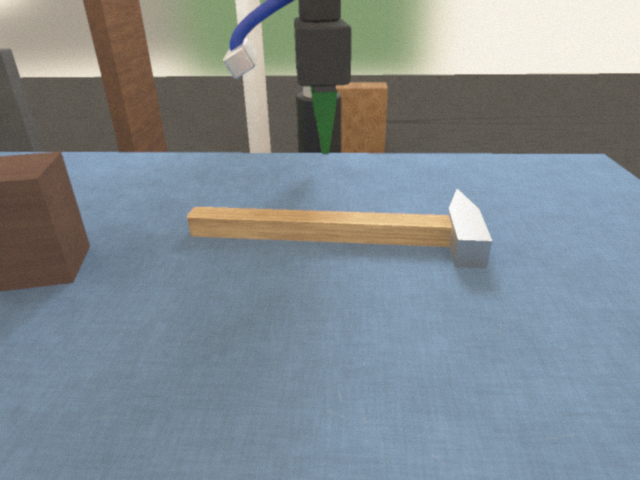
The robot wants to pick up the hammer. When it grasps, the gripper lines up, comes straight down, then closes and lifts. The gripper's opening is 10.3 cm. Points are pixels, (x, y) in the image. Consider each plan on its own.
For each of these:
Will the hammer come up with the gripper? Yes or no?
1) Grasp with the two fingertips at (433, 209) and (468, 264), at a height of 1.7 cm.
Yes
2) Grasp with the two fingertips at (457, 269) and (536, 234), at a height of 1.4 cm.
No
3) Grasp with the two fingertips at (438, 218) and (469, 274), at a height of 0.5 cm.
Yes
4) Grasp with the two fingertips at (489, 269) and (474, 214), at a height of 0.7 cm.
No
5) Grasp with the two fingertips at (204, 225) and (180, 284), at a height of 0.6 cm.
No
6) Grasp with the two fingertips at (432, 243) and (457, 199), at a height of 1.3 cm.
Yes
